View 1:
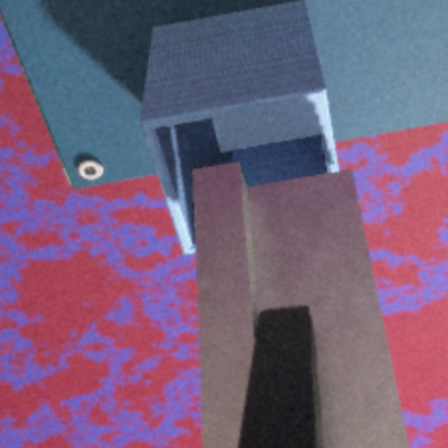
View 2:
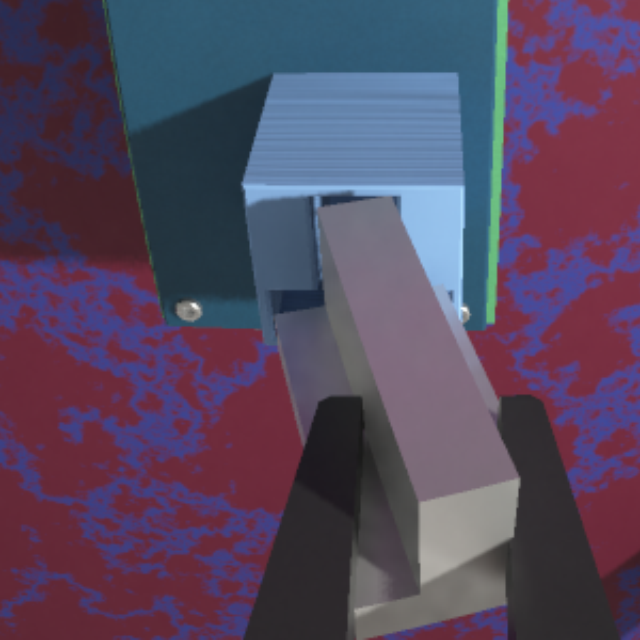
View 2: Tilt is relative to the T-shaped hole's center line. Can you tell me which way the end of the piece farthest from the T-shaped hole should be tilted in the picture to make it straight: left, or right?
Left
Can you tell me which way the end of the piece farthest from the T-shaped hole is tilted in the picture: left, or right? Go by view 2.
Right
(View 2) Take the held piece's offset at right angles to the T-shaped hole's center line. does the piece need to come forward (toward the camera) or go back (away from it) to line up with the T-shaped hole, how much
back, 5 mm
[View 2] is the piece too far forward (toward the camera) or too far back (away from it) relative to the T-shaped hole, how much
too far forward, 5 mm
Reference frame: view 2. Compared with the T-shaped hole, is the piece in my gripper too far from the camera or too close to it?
It's too close to the camera.
